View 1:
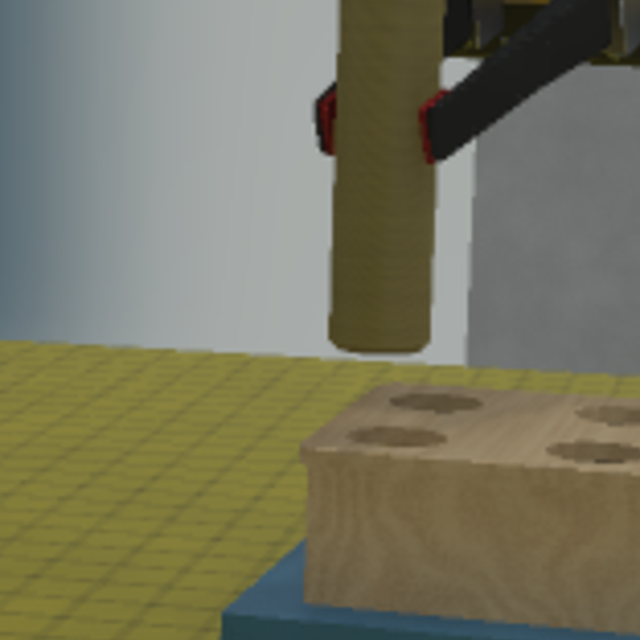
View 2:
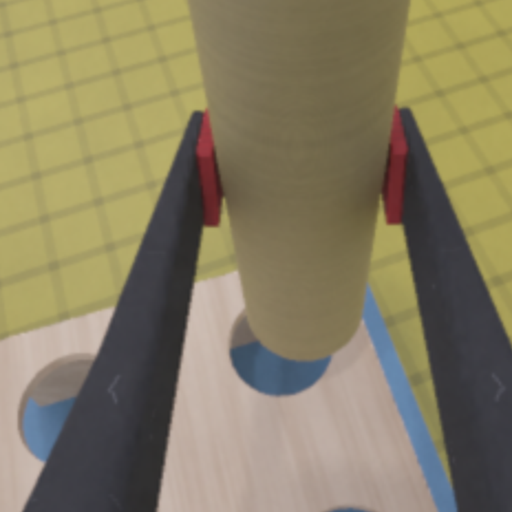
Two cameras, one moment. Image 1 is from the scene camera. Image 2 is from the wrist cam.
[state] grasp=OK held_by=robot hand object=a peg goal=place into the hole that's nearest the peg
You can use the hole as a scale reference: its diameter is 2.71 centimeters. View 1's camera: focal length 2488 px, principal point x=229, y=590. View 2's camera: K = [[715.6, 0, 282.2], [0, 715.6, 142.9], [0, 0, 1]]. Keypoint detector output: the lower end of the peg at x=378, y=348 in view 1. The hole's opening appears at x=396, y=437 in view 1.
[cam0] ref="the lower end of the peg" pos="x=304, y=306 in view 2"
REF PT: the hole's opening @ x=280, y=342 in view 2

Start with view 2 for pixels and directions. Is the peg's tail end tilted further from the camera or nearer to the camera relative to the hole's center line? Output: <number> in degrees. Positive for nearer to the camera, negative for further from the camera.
0.0
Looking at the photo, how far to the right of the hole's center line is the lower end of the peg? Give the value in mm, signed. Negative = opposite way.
6.2
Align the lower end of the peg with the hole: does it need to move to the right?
No
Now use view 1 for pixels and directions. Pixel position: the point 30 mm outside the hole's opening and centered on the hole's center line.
x=400, y=324
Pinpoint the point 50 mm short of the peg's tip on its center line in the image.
x=386, y=156
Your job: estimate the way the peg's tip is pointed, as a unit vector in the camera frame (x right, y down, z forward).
[-0.02, 0.97, 0.26]
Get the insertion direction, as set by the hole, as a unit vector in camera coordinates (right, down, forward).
[-0.02, 0.97, 0.26]
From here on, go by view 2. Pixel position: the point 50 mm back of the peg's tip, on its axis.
x=302, y=191
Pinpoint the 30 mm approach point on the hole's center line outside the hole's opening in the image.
x=276, y=295
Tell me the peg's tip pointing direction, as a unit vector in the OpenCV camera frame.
[0.03, 0.58, 0.81]
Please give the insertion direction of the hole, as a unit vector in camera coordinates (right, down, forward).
[0.03, 0.58, 0.81]
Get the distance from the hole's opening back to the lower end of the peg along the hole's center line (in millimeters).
23.1 mm
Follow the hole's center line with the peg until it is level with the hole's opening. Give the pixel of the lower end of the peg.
x=304, y=342
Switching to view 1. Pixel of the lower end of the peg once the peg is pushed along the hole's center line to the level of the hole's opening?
x=375, y=434
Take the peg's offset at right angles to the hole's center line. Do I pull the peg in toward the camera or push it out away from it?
Pull it in toward the camera, 2.9 mm.
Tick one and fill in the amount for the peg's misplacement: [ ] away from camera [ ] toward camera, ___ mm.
Away from camera, 2.9 mm
